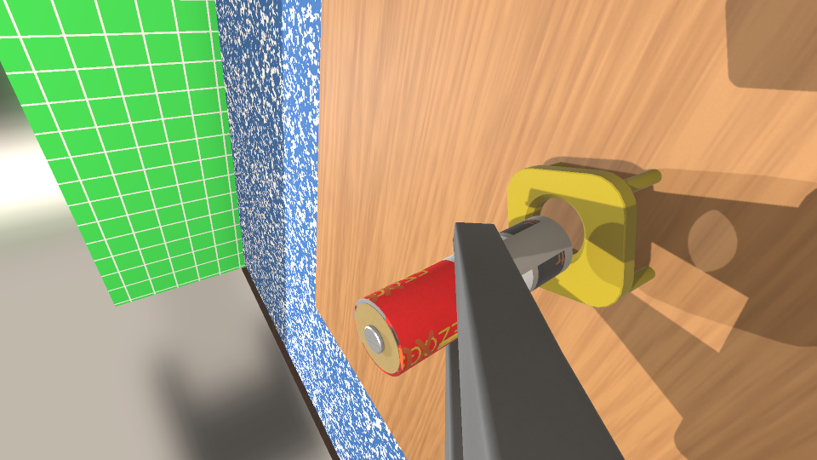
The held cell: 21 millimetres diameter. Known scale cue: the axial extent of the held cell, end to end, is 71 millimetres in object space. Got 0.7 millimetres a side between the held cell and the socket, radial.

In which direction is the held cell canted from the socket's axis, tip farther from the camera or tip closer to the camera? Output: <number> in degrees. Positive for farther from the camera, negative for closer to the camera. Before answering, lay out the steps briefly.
If it were straight, the held cell would be seen about 44° from end-on
It's seen about 42° from end-on
Its tail end leans 44 - 42 = 2° closer to the camera, so its tip points farther from the camera
Answer: 2

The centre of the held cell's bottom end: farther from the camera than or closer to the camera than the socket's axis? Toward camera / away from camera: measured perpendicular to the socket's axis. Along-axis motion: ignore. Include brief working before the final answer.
Tip at [545, 244], socket at [553, 229]
Gap along the axis ≈ 9.9 mm
Pushed straight in, it lands at [563, 236]
Its miss has a component of 6.2 px closer to the camera
Scale that way ≈ 2.22 px/mm
Offset = 6.2 / 2.22 = 2.8 mm
Answer: Closer

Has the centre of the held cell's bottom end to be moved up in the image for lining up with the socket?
Yes

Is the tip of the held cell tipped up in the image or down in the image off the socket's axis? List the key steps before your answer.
Tip at [545, 244]
50 mm back along its center line: [435, 305]
If it were straight, that would be at [427, 295]
The difference has a component of 11.9 px down in the image
At about 3.66 px/mm, that's 11.9 / 3.66 = 3.3 mm
Its tail end leans asin(3.3 / 50) = 4° that way, so its tip points up in the image
Answer: Up

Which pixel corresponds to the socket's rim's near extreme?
[577, 219]

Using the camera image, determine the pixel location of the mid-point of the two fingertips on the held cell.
[468, 270]

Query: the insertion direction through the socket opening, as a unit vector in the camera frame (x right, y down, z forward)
[0.82, -0.27, 0.51]

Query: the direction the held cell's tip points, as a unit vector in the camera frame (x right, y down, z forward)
[0.78, -0.31, 0.55]
